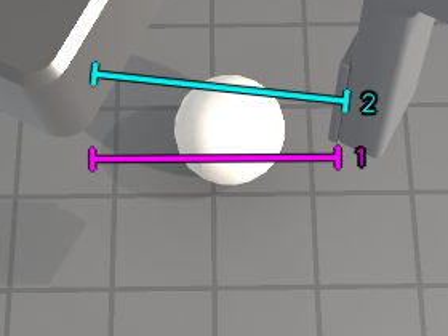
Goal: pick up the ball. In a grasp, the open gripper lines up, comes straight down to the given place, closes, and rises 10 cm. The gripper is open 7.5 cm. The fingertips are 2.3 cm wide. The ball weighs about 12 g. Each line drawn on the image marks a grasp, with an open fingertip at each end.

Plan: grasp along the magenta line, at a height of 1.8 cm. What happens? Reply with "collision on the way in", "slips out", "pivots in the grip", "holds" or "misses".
holds
